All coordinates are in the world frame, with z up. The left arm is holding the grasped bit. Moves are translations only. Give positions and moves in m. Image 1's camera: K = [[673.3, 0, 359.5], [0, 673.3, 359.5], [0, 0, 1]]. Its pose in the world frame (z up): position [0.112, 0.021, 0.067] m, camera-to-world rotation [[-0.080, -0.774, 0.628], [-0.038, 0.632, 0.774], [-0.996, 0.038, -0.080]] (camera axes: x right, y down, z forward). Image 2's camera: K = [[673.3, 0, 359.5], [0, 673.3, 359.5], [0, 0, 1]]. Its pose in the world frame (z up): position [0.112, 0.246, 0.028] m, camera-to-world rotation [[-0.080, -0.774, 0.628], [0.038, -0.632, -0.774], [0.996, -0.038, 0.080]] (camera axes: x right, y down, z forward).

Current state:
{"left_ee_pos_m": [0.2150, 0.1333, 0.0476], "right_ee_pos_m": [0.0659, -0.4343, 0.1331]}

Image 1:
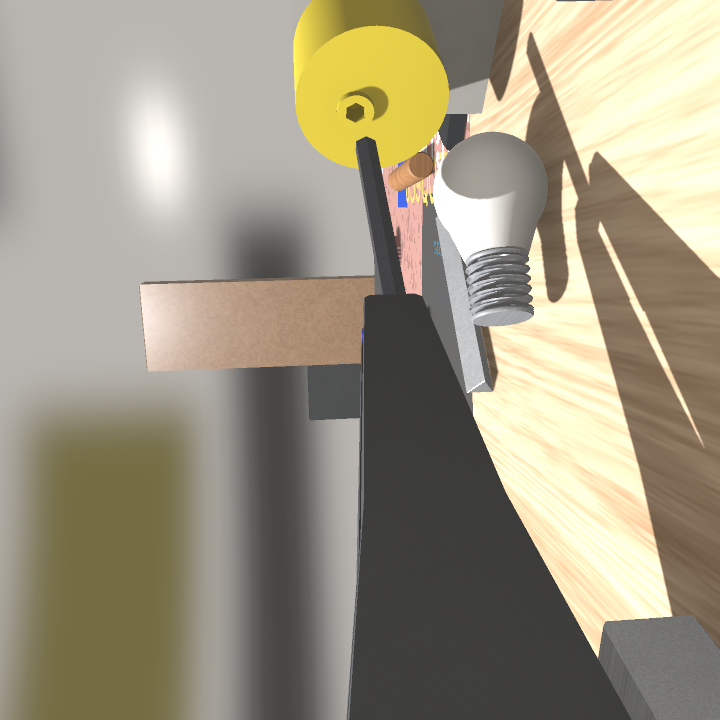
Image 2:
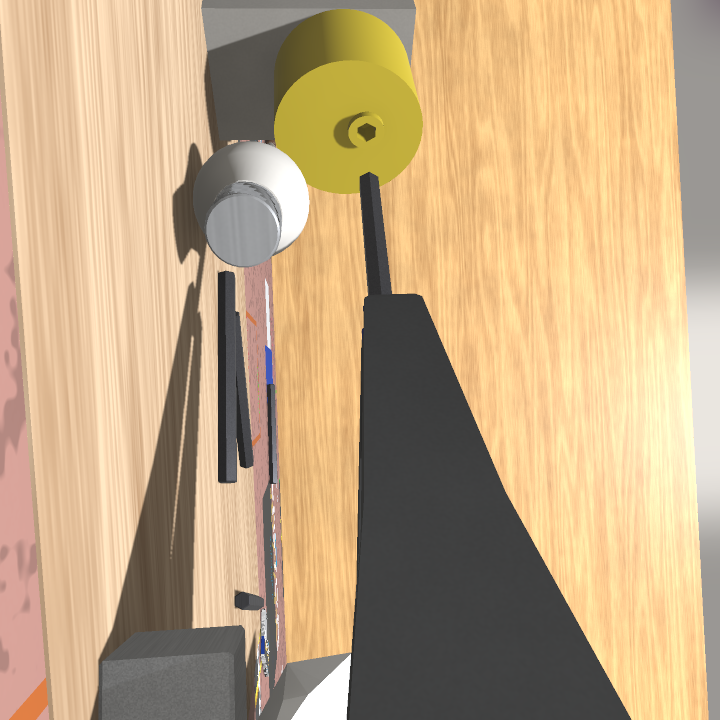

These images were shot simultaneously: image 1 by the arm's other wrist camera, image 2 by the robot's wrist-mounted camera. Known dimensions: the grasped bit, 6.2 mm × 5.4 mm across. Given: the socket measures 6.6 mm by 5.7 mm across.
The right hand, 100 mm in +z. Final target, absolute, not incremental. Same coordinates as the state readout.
[0.0659, -0.4343, 0.2331]
